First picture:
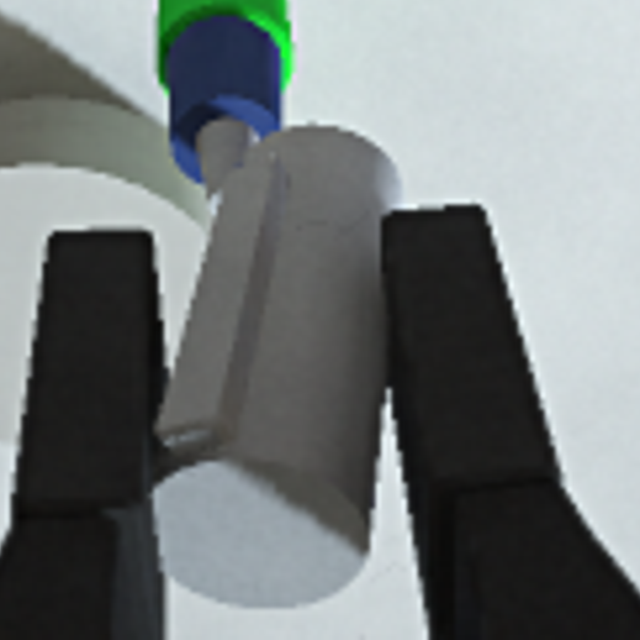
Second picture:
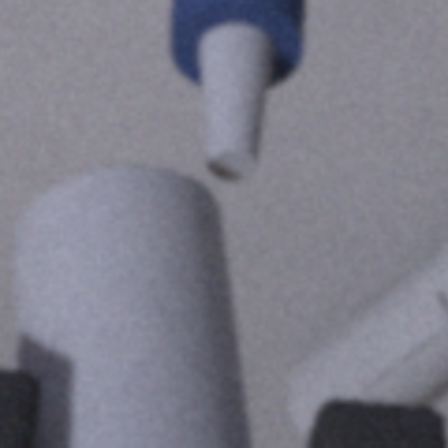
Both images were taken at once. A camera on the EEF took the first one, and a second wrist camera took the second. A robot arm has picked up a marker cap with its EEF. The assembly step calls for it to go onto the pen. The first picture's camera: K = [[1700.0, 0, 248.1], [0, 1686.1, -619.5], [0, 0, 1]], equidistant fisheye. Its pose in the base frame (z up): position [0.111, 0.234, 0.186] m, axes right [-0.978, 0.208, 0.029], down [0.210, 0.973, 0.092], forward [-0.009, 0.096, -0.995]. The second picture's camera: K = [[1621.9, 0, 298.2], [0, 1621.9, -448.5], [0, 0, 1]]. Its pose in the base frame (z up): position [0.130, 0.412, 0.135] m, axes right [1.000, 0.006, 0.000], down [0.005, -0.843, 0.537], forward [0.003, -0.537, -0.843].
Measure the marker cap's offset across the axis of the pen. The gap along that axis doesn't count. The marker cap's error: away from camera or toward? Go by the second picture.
Away from the camera.
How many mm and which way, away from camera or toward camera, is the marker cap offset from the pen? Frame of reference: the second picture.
2.4 mm away from the camera.
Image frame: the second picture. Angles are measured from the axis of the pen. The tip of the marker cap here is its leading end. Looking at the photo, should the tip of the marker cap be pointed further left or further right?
It should be pointed further right.
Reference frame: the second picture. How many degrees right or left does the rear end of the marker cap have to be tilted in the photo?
9° left.
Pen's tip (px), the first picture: (229, 205)
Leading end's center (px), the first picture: (317, 193)
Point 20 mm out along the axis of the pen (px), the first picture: (234, 345)
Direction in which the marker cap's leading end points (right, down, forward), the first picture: [0.13, -0.10, 0.99]
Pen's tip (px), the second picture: (232, 166)
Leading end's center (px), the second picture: (119, 227)
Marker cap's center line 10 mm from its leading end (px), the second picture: (129, 366)
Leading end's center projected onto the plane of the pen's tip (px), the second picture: (123, 182)
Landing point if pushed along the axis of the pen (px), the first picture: (315, 171)
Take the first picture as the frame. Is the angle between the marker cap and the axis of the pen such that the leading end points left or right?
Right
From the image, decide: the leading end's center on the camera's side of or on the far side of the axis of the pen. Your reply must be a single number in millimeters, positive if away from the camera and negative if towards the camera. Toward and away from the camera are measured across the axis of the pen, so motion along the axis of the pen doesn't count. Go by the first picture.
-2.9
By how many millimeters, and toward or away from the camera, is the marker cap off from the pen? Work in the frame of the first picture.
2.9 mm toward the camera.
